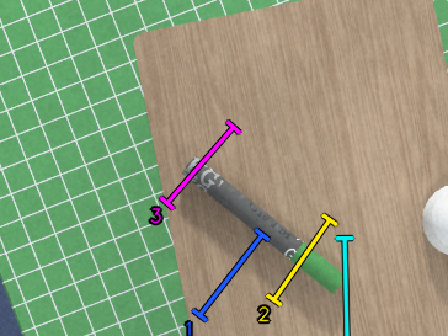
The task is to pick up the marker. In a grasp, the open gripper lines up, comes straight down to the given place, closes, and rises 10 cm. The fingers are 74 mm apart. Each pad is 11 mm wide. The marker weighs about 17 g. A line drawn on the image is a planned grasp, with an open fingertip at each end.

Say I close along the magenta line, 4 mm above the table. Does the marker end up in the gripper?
Yes
